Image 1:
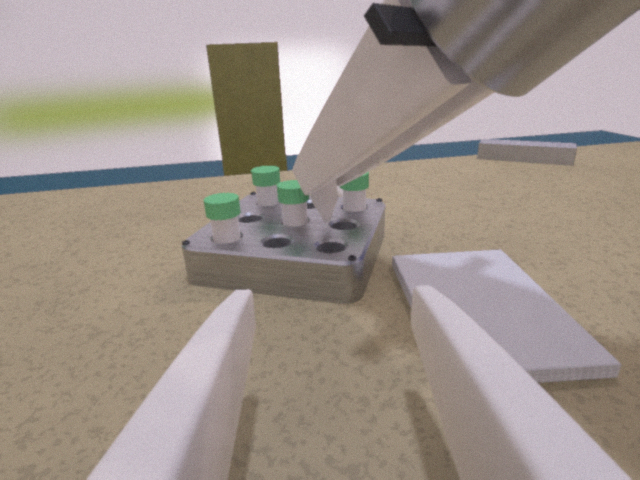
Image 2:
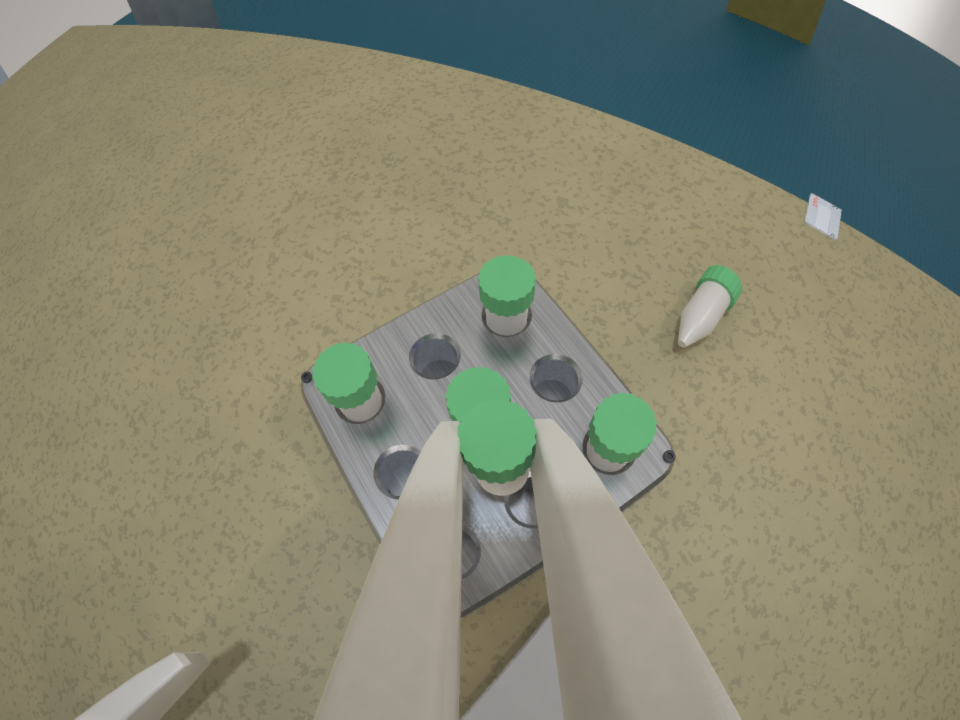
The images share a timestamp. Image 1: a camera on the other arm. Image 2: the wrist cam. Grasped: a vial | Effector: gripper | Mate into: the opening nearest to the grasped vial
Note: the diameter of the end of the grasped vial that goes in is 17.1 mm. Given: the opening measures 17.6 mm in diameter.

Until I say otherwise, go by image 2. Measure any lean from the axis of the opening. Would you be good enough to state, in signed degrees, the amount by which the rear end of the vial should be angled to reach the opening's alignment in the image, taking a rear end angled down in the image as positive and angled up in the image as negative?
+2°

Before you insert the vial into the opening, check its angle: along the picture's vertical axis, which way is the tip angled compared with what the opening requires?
Down

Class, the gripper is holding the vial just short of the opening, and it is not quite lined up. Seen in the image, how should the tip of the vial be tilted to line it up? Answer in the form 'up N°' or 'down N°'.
up 2°

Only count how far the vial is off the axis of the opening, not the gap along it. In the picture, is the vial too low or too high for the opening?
It's too high in the picture.

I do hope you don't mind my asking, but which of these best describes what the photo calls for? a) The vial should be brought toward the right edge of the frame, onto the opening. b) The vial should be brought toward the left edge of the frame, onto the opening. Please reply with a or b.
a

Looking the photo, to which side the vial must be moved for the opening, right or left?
Right

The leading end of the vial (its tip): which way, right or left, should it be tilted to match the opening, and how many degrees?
Left, 3°

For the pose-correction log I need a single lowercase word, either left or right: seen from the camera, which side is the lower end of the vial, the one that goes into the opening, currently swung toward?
right
